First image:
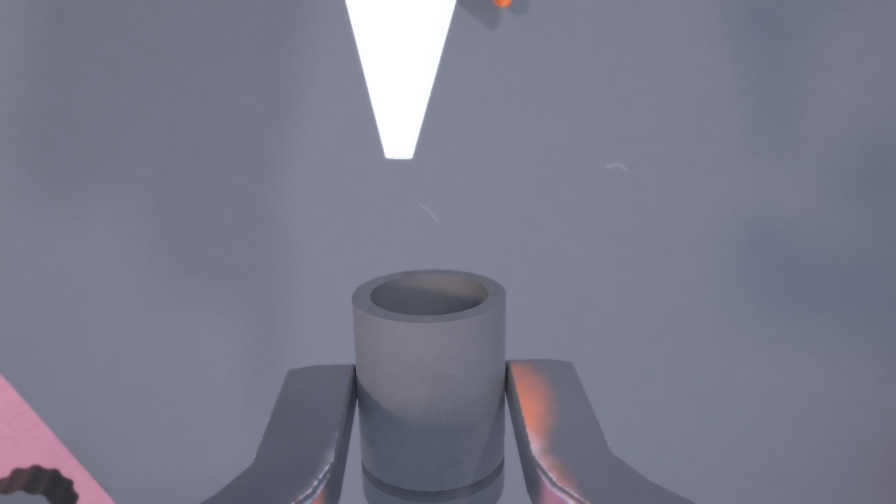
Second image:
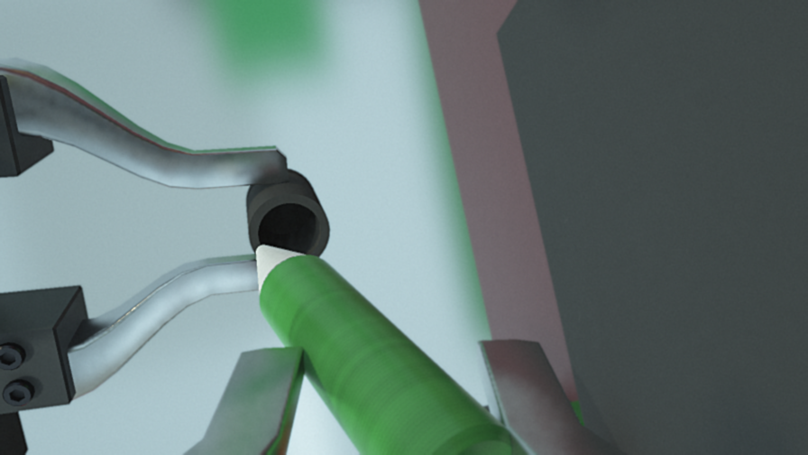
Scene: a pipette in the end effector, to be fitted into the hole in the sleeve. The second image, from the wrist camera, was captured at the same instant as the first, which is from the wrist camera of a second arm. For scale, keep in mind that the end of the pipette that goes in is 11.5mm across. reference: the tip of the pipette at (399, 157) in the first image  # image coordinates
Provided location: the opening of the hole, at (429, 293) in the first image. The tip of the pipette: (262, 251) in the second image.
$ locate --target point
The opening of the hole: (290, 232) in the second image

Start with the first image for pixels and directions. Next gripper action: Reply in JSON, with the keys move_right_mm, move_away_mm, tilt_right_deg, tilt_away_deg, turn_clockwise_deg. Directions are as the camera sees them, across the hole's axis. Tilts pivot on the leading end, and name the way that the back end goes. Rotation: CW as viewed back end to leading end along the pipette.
{"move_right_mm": 2.5, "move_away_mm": 5.7, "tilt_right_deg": -2, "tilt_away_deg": -14, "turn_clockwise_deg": 0}

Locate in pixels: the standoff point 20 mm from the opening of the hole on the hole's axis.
(424, 96)

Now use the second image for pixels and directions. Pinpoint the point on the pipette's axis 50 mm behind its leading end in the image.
(405, 414)

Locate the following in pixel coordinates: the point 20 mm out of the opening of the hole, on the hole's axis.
(300, 271)

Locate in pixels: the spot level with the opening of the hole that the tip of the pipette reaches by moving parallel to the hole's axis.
(259, 224)

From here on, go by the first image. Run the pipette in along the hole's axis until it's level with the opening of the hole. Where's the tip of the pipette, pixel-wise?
(404, 314)

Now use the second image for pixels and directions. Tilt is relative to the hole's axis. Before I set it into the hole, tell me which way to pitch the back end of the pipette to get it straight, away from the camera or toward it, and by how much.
Toward the camera by 4°

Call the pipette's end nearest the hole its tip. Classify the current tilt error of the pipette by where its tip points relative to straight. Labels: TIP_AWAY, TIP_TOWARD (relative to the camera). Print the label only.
TIP_TOWARD
